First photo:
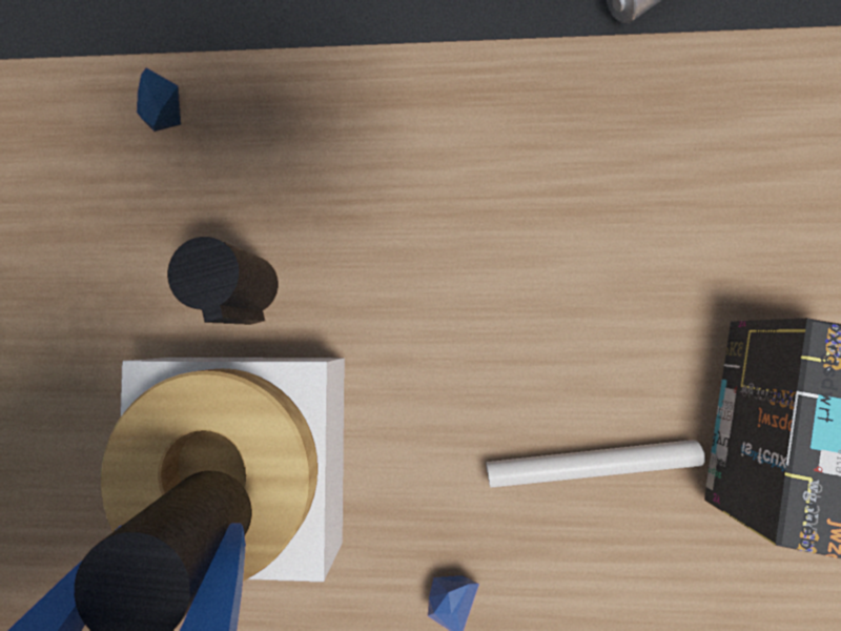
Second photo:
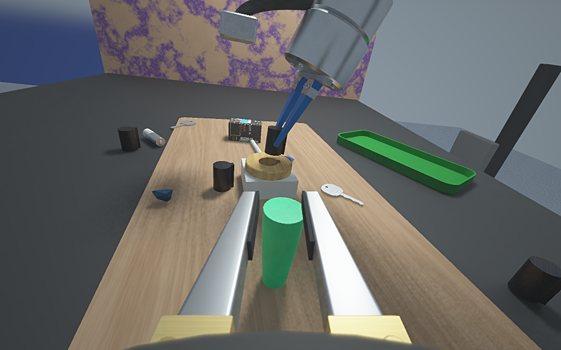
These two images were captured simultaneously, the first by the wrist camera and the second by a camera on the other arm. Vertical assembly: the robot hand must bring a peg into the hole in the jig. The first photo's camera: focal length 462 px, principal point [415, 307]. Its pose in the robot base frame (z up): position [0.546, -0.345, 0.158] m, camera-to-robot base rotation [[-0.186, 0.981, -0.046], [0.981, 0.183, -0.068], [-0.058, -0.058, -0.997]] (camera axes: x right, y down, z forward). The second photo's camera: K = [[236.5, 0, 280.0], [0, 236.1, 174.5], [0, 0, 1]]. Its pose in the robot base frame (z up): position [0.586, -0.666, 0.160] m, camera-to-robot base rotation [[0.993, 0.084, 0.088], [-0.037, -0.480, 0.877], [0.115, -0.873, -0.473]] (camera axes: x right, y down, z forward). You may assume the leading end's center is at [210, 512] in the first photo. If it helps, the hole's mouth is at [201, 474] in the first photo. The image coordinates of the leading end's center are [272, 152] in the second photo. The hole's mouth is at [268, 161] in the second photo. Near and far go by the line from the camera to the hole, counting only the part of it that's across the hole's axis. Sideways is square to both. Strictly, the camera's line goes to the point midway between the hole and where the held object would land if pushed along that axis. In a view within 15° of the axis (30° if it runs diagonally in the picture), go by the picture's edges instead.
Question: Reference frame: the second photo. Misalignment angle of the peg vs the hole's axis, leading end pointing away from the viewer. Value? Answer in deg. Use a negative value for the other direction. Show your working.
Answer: If it were straight, the peg would be seen about 67° from end-on
It's seen about 71° from end-on
Its back end leans 71 - 67 = 4° away from the viewer, so its leading end points toward the viewer
=> -4

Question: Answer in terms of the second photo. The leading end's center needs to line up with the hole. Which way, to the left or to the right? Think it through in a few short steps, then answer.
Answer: Leading end at [272, 152], hole at [268, 161]
Gap along the axis ≈ 8.7 mm
Pushed straight in, it lands at [272, 159]
Its miss has a component of 3.8 px to the right
Scale that way ≈ 0.8 px/mm
Offset = 3.8 / 0.8 = 4.7 mm
=> Left

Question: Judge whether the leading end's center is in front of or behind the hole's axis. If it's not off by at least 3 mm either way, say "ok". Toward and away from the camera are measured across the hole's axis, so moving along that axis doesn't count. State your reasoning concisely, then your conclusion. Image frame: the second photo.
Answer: The second photo: leading end at [272, 152], hole at [268, 161]
The first photo: leading end at [210, 512], hole at [201, 474]
Let g be the gap along the axis, d the offset away from the second photo's camera, and s the offset to the right in the second photo
s ≈ 4.7 mm
In the second photo it looks 11.4 mm out along the axis: 0.9 g + 0.43 d = 11.4
In the first photo it looks 2.2 mm out along the axis: 0.52 g - 0.62 d + 0.59 s = 2.2
Solving: g = 8.7 mm, d = 8.2 mm
=> Behind

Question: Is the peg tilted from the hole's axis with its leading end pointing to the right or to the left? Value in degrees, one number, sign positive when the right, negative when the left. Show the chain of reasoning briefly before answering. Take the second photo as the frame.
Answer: Leading end at [272, 152]
30 mm back along its center line: [276, 129]
If it were straight, that would be at [275, 129]
The difference has a component of 1.1 px to the right
At about 0.84 px/mm, that's 1.1 / 0.84 = 1.3 mm
Its back end leans asin(1.3 / 30) = 2° that way, so its leading end points to the left
=> -2

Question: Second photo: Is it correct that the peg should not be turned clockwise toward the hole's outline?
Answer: Yes
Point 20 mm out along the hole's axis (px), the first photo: [155, 501]
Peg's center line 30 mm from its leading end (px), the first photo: [137, 585]
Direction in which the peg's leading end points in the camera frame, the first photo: [0.00, 0.00, 1.00]
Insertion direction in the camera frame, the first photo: [0.06, 0.06, 1.00]
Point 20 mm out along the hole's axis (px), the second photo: [269, 146]
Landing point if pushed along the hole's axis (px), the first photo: [226, 499]
